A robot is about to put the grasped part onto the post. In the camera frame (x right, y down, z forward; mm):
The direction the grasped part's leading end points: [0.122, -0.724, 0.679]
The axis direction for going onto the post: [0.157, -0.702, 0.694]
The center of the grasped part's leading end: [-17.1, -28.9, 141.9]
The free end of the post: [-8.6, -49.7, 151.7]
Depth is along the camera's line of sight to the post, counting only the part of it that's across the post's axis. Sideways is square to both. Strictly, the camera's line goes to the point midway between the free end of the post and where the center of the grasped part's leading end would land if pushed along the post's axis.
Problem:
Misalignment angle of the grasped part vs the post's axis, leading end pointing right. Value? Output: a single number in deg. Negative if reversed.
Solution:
-2
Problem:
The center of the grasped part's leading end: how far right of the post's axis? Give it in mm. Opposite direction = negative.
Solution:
-1
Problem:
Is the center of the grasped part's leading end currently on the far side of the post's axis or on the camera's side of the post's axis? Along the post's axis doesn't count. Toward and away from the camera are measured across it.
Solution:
Far side
